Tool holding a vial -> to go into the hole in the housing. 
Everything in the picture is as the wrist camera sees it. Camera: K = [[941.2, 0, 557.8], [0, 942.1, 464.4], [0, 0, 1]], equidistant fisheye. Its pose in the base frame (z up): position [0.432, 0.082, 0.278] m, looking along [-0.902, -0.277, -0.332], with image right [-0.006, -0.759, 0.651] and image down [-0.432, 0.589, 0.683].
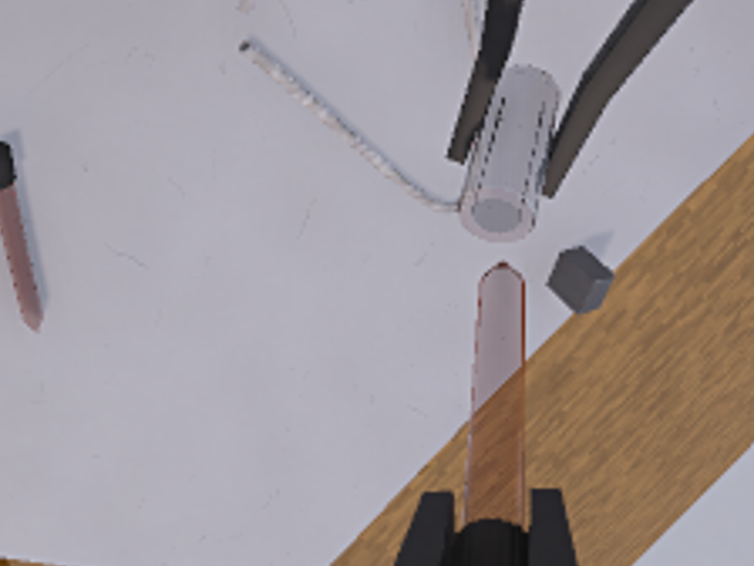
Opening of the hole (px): [495, 216]
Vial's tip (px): [503, 265]
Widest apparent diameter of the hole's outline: 48 px
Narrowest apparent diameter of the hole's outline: 34 px
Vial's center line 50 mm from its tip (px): [496, 435]
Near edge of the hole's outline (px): [499, 199]
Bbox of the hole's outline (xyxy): [471, 198, 519, 233]
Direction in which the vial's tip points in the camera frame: [-0.03, -0.68, 0.73]
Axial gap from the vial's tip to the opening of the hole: 11.1 mm
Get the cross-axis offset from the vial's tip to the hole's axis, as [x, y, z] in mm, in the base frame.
[2.5, 1.9, -2.5]
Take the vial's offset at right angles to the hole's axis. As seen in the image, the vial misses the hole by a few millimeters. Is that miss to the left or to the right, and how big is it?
To the right, 3.6 mm
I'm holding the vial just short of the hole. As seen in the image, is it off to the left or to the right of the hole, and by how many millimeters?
To the right, 3.6 mm
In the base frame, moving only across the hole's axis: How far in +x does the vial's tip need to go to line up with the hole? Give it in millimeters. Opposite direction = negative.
2.5
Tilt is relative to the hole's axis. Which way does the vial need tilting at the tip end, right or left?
Right
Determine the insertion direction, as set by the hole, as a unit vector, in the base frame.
[-0.10, -0.73, -0.67]
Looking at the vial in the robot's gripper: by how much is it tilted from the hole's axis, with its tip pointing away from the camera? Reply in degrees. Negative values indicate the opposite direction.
17
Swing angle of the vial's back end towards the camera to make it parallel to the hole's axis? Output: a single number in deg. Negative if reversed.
-17
